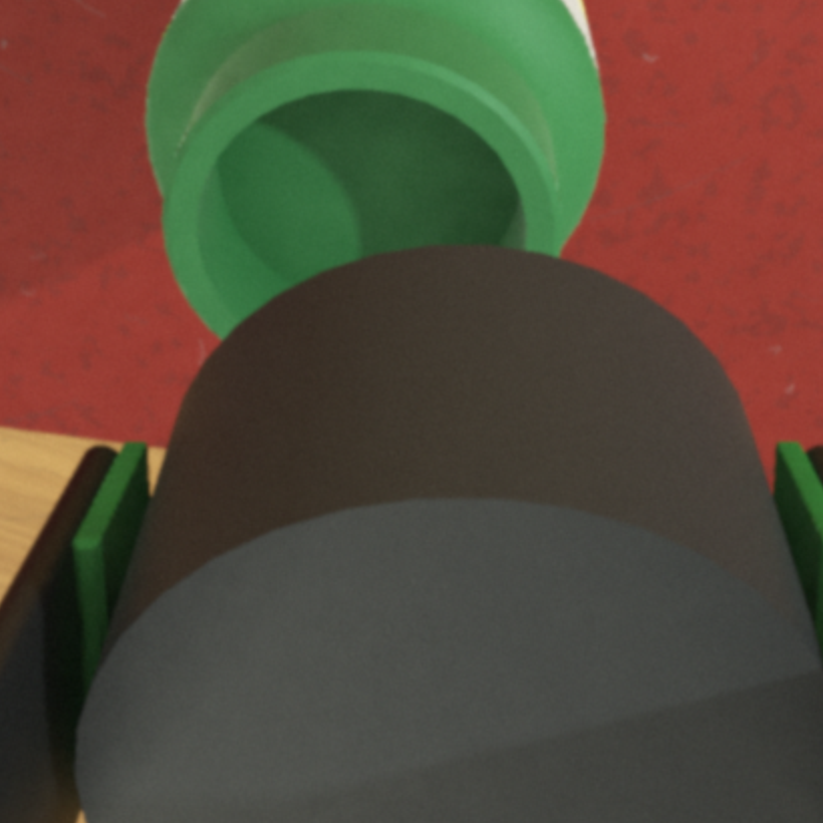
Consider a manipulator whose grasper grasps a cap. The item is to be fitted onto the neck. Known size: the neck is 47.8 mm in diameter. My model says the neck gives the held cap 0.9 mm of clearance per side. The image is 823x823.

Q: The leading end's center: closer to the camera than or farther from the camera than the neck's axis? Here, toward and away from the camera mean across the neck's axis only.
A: Farther
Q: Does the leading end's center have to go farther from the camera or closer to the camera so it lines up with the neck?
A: Closer
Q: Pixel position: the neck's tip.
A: (362, 237)
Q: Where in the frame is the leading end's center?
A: (461, 494)
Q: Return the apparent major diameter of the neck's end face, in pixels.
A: 386
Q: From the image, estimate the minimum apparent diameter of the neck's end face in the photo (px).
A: 329
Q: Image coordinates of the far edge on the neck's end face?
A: (354, 392)
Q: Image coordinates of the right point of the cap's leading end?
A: (752, 510)
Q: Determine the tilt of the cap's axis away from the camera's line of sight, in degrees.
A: 43
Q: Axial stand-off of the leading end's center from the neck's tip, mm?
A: 41 mm
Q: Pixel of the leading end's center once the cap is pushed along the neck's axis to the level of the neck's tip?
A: (461, 249)
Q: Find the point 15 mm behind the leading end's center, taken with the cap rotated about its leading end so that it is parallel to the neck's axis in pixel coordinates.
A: (461, 630)
